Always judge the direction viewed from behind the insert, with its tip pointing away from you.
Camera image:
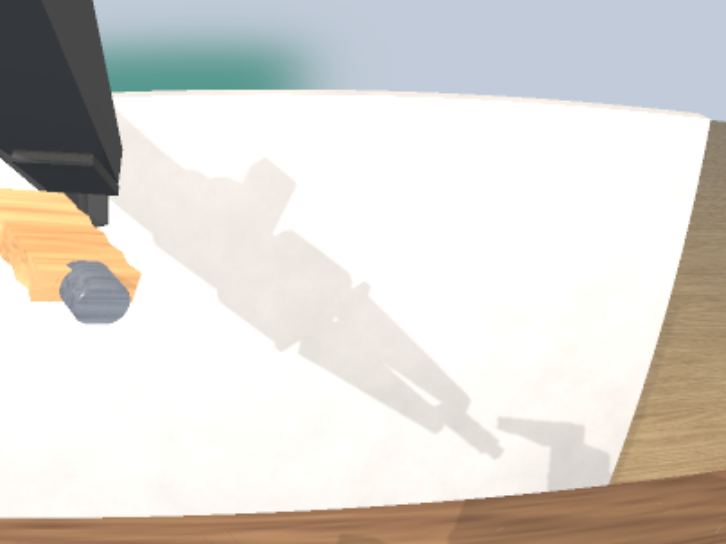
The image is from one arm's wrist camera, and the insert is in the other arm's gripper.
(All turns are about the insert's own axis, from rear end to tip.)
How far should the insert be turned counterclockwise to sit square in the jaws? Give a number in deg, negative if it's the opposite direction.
-17
